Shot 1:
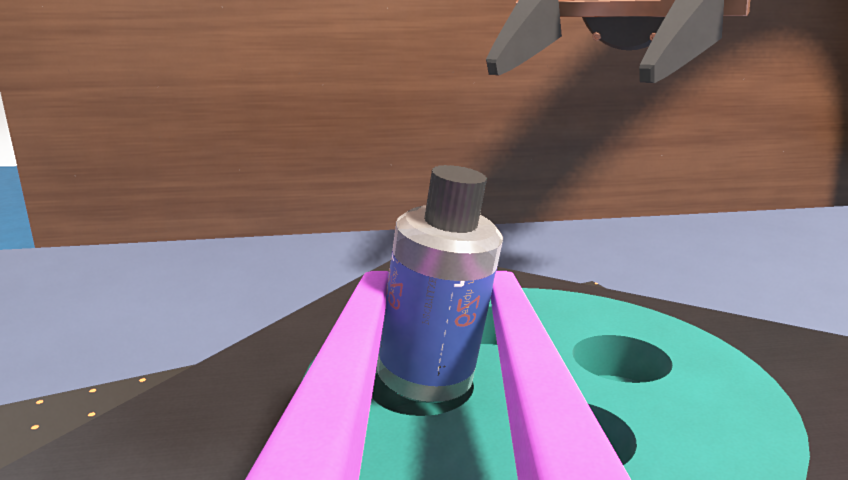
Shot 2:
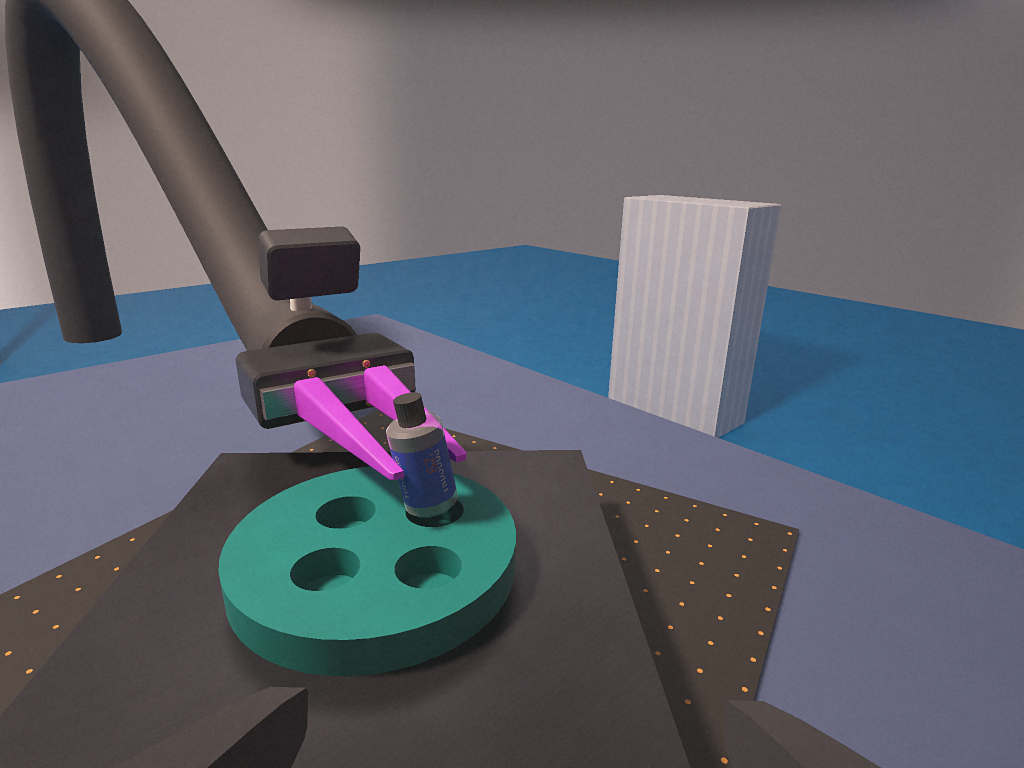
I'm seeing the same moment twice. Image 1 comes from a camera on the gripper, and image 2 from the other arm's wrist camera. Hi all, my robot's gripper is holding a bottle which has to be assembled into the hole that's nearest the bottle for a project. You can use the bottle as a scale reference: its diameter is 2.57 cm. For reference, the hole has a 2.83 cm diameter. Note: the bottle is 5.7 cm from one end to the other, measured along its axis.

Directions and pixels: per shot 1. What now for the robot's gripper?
Swing the bottle's rear end 9 deg left and 5 deg to the far side, pivoting on its bottom. Then push it straight in.
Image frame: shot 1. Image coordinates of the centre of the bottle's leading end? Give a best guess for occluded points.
(423, 376)
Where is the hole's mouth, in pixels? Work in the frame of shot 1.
(421, 385)
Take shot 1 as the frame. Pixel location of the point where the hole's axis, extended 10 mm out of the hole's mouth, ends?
(421, 352)
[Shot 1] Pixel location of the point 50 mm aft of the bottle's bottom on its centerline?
(454, 201)
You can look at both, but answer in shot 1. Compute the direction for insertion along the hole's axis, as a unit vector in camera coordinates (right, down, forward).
[0.00, 0.94, 0.33]
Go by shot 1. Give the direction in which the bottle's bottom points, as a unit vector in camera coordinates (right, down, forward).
[-0.15, 0.90, 0.40]
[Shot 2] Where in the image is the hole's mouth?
(434, 510)
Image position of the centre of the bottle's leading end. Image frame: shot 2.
(432, 504)
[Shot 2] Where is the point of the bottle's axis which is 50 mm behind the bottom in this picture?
(410, 411)
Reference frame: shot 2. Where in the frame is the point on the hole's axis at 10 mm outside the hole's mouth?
(434, 492)
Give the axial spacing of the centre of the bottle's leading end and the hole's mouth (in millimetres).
3 mm
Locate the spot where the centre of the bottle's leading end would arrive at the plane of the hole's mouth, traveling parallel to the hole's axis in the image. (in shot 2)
(432, 510)
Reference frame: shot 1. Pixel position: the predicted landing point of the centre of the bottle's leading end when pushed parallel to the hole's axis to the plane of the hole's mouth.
(424, 387)
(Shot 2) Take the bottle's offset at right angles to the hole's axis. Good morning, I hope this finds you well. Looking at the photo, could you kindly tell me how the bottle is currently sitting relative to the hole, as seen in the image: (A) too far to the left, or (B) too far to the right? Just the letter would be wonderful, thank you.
A
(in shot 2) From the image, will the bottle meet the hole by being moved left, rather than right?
No
